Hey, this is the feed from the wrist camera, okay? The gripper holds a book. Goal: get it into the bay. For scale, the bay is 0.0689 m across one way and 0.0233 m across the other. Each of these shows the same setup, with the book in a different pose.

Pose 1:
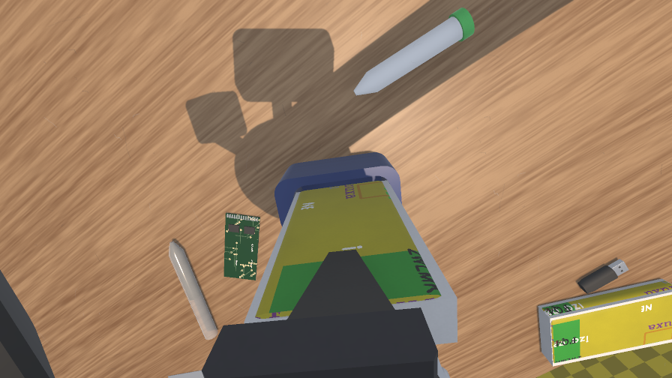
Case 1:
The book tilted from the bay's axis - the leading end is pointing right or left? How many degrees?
0 degrees

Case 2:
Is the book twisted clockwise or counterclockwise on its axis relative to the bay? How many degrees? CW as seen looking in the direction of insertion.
0 degrees

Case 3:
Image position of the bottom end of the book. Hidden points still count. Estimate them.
(342, 197)

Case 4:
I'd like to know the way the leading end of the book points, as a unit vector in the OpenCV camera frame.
[0.00, -0.32, 0.95]

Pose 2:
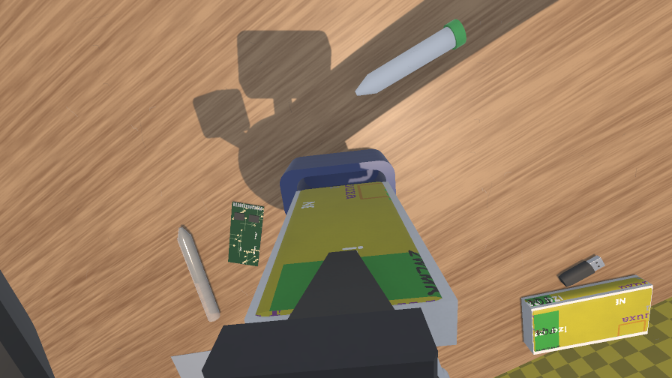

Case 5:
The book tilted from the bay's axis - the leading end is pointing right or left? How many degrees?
0 degrees

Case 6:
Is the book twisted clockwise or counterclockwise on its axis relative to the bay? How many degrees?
0 degrees

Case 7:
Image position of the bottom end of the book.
(342, 197)

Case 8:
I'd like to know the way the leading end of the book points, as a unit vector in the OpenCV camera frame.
[0.00, -0.32, 0.95]

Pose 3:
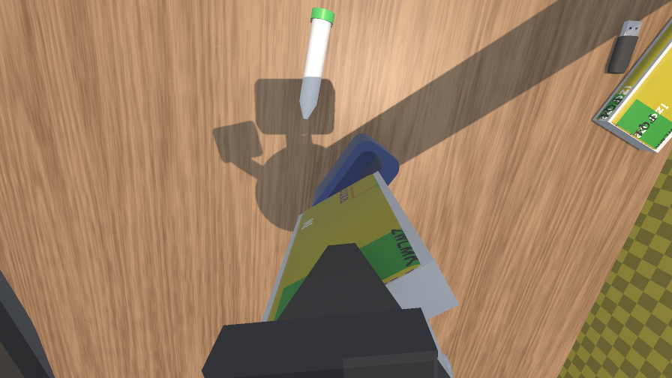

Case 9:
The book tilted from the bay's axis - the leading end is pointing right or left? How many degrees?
0 degrees

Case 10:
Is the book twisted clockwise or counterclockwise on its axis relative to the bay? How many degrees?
Clockwise, 24 degrees

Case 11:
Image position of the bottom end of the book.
(343, 203)

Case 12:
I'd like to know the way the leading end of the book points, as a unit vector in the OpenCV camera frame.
[0.01, -0.27, 0.96]
